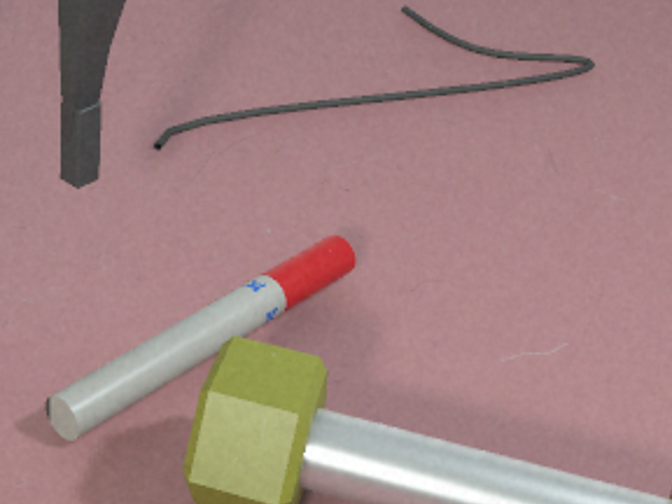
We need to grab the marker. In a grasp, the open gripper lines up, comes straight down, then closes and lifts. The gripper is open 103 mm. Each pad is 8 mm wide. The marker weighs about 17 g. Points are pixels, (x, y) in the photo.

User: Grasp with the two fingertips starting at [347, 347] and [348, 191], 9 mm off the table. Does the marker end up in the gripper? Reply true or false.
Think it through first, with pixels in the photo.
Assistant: Way in: clear.
The fingers overlap it by 8 mm from their tips.
They meet a corner or a slope.
That's too steep for friction to hold.
Answer: false
